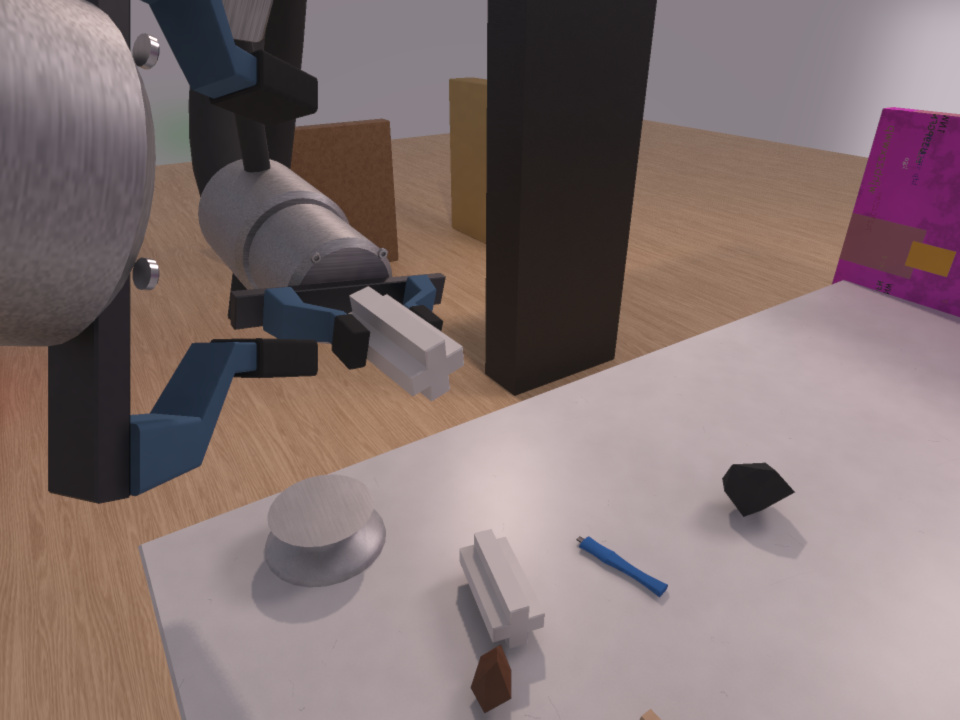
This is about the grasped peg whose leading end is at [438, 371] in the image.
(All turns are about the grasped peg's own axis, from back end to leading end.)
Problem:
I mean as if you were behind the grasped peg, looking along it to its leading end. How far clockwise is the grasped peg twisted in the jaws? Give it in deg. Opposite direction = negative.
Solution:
+18

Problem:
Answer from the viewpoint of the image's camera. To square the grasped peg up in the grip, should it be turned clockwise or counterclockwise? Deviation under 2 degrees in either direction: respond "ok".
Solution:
Clockwise

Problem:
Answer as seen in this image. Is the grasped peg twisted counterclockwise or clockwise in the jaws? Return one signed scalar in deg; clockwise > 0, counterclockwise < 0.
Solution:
-18

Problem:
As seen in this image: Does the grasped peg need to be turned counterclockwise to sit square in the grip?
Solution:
No
